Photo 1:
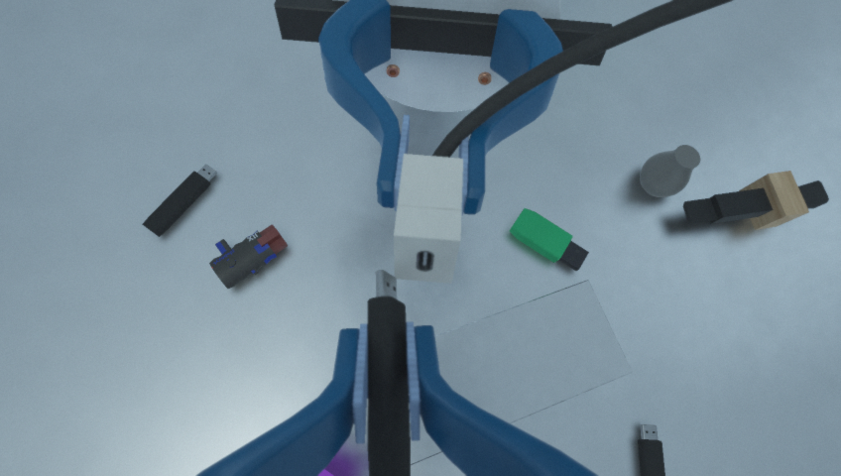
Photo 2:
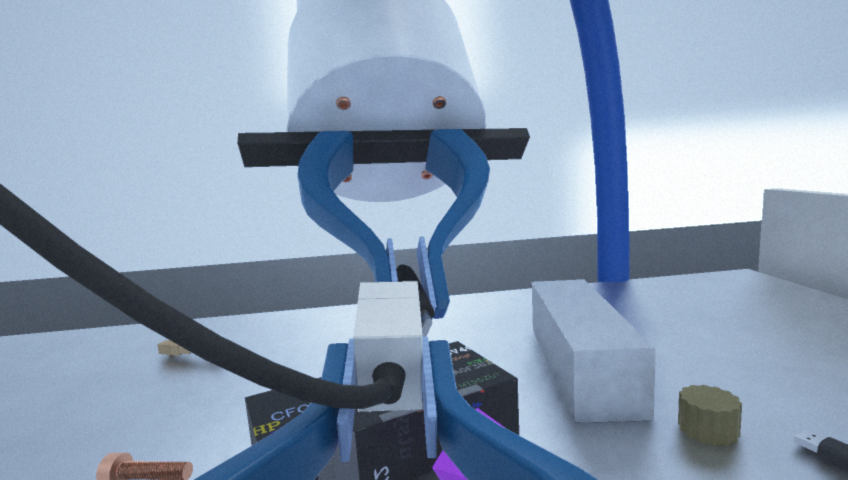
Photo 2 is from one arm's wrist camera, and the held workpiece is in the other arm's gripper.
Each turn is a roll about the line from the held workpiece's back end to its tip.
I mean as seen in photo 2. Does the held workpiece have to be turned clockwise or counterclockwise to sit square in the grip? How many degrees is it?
counterclockwise, 25 deg
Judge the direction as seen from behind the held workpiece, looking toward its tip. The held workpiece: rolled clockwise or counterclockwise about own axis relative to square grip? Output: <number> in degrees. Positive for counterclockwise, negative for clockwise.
25
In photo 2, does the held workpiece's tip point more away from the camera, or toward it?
toward
